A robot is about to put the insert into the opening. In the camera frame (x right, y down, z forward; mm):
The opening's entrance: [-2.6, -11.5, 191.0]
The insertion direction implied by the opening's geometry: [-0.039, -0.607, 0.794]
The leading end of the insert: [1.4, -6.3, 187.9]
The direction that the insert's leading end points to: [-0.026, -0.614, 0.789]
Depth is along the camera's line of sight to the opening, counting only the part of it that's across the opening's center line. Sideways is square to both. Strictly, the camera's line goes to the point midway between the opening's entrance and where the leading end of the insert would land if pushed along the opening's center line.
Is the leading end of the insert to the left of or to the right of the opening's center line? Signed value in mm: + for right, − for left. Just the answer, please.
3.7
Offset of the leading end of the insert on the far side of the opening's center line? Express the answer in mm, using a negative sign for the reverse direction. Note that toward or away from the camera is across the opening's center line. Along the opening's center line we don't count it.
2.5
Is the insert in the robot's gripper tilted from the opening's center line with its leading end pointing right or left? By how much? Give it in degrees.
right, 1°
